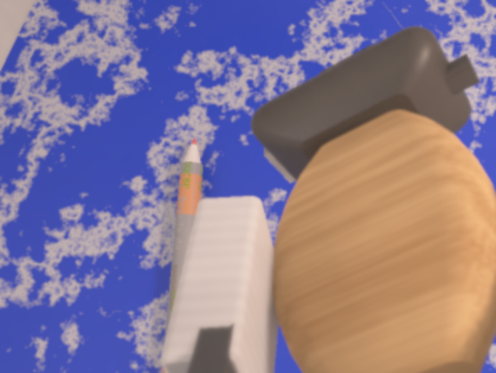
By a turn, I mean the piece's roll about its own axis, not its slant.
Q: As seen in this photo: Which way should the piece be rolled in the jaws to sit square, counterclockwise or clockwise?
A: Clockwise
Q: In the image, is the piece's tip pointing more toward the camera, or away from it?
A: Away
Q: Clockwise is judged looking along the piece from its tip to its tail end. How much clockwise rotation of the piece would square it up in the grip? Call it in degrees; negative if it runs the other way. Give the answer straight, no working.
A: -26
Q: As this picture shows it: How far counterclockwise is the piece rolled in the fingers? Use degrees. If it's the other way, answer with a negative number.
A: 26
